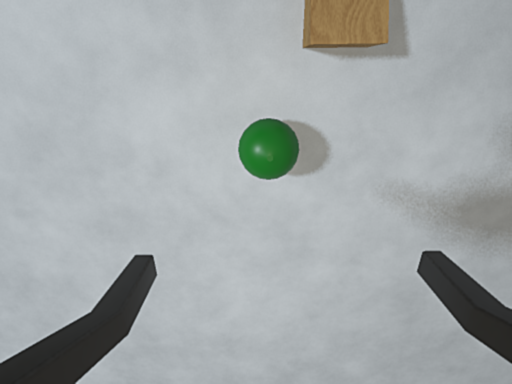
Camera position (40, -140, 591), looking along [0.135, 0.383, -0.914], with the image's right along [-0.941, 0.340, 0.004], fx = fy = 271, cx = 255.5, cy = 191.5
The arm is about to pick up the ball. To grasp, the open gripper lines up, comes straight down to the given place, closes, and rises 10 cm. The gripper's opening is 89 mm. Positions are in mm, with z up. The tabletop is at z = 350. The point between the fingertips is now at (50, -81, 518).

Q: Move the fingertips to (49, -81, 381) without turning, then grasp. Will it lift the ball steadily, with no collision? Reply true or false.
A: true

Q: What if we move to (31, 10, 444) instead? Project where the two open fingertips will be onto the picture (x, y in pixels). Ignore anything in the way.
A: (276, 287) and (402, 285)

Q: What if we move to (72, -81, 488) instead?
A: (133, 236) and (331, 233)

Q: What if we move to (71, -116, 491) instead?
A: (87, 167) and (316, 164)

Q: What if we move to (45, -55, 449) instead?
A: (221, 221) and (368, 219)
